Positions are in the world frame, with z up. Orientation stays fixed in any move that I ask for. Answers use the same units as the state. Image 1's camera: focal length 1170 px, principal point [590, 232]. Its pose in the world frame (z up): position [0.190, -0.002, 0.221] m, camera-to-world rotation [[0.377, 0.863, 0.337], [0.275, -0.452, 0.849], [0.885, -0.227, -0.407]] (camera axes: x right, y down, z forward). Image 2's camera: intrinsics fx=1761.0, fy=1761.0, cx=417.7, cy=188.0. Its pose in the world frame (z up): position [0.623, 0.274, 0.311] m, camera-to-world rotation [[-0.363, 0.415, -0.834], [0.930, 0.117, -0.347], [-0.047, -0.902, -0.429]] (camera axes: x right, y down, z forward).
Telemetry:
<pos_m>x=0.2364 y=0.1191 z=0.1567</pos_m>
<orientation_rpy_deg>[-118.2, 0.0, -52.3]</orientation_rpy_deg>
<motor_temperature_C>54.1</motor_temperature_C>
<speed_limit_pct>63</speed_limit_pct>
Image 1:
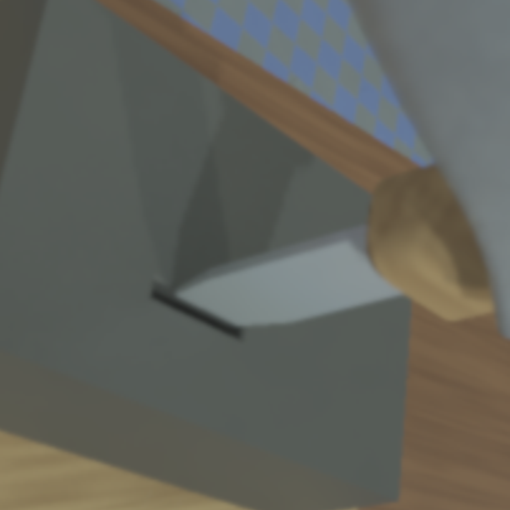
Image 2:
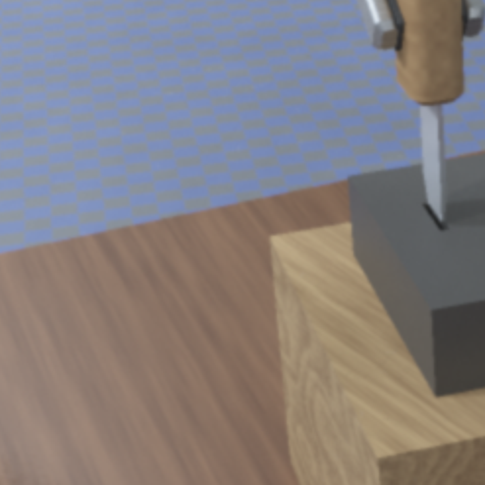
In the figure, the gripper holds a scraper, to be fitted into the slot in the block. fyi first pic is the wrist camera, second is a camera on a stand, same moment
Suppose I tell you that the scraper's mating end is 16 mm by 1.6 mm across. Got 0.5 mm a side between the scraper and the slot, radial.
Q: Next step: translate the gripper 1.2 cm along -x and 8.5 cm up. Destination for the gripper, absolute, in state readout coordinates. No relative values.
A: x=0.2244 y=0.1191 z=0.2417
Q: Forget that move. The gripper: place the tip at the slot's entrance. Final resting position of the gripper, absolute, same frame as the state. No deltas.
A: x=0.2364 y=0.1191 z=0.1554
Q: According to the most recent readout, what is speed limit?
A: 63%
